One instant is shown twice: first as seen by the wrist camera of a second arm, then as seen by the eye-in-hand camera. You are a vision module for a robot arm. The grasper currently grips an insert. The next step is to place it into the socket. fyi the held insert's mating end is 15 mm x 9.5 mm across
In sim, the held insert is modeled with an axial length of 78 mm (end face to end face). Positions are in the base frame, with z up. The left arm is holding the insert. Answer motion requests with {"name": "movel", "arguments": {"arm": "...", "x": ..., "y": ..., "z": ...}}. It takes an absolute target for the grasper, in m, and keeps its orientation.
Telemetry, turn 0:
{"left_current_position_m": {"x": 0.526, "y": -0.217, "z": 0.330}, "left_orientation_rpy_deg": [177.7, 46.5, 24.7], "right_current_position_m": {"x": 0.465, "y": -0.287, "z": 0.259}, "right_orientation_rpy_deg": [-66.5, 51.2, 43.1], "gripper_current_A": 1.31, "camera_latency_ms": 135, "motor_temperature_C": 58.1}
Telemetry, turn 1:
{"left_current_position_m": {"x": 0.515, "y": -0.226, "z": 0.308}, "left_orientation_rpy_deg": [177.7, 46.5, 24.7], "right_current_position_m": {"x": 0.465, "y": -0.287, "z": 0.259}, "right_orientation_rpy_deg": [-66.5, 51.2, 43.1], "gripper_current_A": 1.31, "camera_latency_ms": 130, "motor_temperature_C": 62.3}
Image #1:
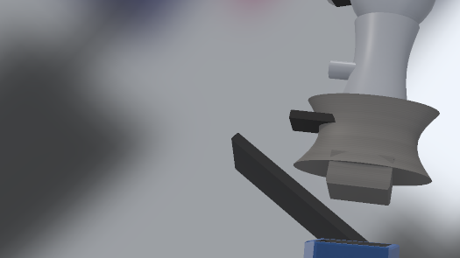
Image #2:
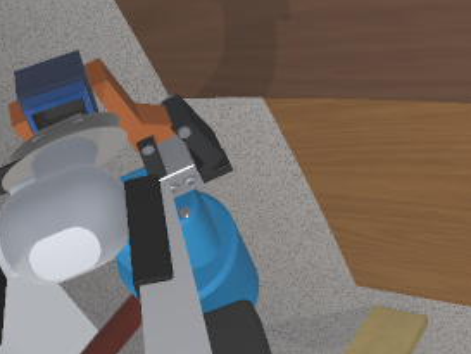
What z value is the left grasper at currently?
0.308
